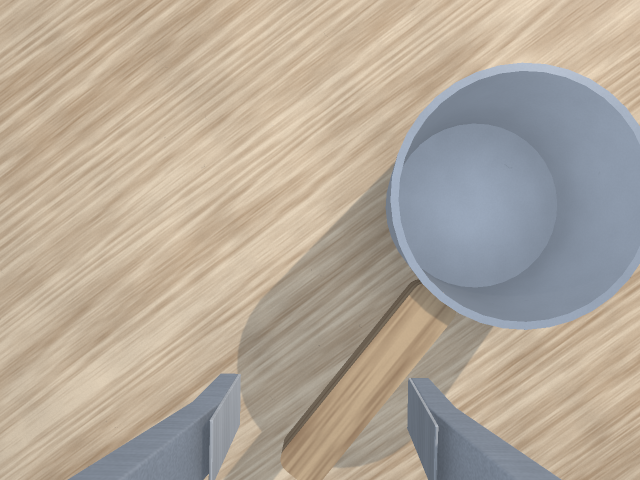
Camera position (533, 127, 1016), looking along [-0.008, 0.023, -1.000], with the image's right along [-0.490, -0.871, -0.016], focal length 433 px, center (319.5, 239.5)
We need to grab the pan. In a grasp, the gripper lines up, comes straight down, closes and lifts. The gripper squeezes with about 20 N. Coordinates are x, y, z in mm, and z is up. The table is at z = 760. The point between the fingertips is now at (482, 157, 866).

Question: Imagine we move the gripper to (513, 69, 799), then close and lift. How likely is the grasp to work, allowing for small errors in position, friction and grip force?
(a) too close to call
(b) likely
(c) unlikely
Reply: c
